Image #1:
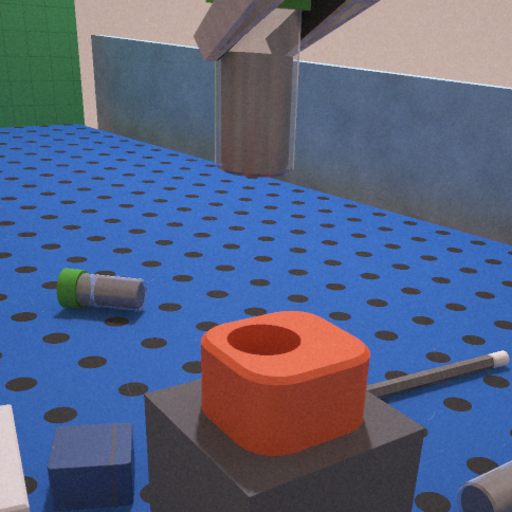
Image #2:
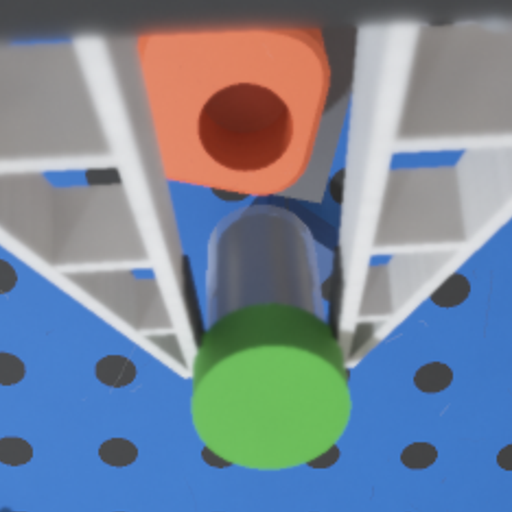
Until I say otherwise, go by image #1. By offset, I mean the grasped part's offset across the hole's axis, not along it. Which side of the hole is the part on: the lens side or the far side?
the far side
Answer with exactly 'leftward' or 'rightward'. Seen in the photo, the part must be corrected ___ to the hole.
rightward
